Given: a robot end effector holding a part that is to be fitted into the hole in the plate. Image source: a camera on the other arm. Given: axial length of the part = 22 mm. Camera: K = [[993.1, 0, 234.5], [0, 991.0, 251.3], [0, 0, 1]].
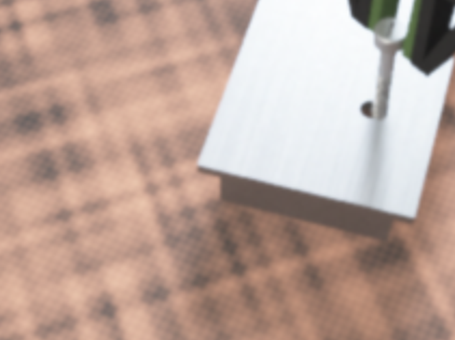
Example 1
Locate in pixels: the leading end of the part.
(379, 114)
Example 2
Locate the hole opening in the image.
(371, 109)
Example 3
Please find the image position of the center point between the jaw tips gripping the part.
(398, 39)
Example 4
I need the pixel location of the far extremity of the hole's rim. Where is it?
(372, 100)
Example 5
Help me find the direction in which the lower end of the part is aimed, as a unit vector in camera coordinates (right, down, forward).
[0.04, 0.52, 0.85]
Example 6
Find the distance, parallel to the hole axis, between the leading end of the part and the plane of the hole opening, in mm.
0.2 mm
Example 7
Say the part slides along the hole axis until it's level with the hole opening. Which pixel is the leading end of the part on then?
(379, 115)
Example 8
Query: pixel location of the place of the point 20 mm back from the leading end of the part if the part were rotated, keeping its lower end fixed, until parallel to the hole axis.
(394, 41)
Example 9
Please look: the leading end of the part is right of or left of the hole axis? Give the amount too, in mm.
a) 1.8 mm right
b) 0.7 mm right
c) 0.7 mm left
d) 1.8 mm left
a
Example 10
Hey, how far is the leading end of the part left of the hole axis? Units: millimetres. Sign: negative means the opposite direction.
-1.8
